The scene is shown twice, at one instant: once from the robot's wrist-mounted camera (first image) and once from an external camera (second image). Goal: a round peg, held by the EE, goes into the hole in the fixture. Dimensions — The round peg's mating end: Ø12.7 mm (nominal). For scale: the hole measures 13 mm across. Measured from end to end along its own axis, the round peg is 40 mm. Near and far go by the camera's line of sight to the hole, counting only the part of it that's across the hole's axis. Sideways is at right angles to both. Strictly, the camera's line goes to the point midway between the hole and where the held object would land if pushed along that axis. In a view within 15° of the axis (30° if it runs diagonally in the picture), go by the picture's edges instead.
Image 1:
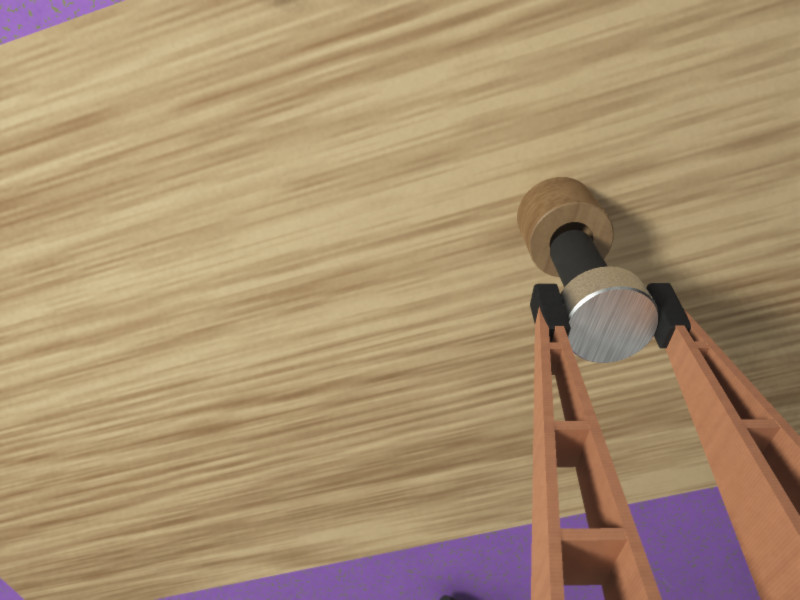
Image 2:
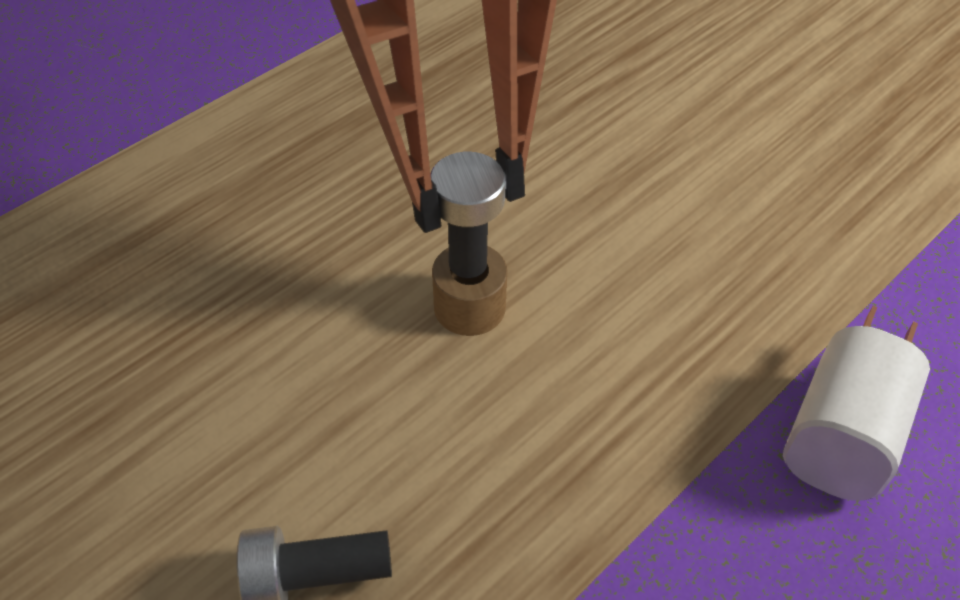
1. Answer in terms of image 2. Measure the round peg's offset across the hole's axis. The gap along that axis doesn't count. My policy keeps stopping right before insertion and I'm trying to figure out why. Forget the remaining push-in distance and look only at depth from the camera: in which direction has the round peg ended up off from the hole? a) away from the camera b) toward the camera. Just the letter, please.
a

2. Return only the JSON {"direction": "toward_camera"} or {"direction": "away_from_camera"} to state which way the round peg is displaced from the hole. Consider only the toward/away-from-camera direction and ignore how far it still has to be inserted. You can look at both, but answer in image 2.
{"direction": "away_from_camera"}
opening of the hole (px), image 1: [571, 241]
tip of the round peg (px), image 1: [571, 249]
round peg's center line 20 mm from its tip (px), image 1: [589, 284]
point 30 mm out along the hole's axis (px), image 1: [601, 295]
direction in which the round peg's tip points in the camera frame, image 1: [-0.01, -0.54, 0.84]
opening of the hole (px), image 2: [469, 270]
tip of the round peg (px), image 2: [467, 263]
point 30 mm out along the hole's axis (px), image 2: [469, 207]
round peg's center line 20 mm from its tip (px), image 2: [467, 221]
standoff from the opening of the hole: 2 mm
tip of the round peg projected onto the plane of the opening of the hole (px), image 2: [467, 266]
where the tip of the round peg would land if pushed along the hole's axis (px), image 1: [569, 246]
